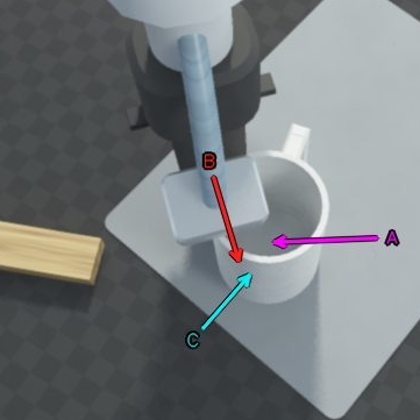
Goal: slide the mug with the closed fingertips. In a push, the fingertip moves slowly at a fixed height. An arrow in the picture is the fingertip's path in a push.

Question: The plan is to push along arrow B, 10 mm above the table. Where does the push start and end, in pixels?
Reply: From (213, 177) to (238, 260)

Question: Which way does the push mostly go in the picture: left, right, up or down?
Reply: down

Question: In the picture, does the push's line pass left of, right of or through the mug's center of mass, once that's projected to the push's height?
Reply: Left of it

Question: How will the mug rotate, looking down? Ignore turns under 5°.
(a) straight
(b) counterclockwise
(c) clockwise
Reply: b
